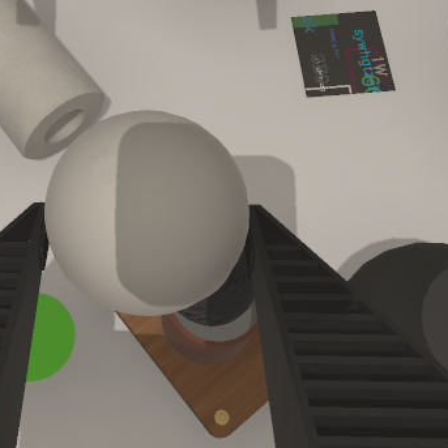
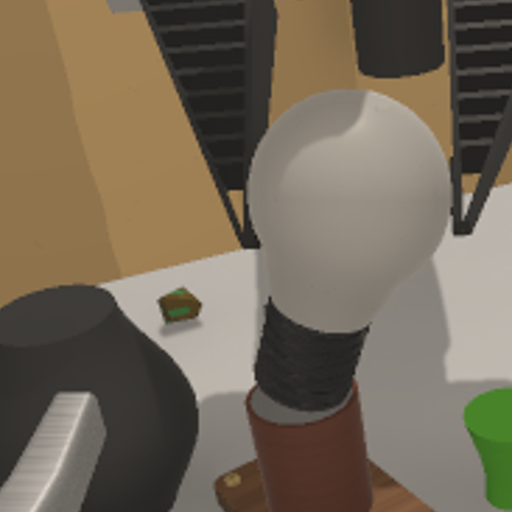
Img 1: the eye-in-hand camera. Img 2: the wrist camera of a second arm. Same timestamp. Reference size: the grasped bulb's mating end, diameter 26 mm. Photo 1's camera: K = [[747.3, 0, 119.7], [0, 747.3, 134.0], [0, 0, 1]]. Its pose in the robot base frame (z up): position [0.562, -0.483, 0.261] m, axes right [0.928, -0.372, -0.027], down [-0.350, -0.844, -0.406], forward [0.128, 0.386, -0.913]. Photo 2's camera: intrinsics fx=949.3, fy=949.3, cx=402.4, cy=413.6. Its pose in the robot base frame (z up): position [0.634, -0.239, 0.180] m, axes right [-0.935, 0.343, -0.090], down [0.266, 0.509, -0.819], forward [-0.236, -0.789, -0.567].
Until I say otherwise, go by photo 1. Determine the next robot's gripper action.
Swing the grasped bulb's back end 21° right and 5° down in the image, pivoting on its leading end. Move the grasped bulb 1.0 mm right and 1.9 mm down in the image. Then guide it straight in.
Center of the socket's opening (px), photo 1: (216, 293)
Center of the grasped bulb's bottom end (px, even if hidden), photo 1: (214, 282)
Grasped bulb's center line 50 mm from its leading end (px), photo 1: (153, 219)
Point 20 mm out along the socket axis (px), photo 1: (223, 277)
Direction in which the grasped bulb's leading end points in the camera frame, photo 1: [0.38, 0.45, 0.81]
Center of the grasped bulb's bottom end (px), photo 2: (301, 381)
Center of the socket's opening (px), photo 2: (301, 394)
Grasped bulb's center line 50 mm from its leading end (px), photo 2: (345, 213)
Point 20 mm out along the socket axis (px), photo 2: (289, 328)
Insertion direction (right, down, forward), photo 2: [0.09, 0.82, 0.57]
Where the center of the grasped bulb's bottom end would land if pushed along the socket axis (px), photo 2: (304, 398)
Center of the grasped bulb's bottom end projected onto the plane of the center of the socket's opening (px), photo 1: (212, 286)

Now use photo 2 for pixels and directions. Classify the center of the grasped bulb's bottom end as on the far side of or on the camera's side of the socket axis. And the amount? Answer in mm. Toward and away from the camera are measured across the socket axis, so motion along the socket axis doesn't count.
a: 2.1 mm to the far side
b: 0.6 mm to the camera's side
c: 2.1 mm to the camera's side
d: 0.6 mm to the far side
c

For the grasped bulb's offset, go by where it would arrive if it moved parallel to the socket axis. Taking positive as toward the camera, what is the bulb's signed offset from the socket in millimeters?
+2.1 mm
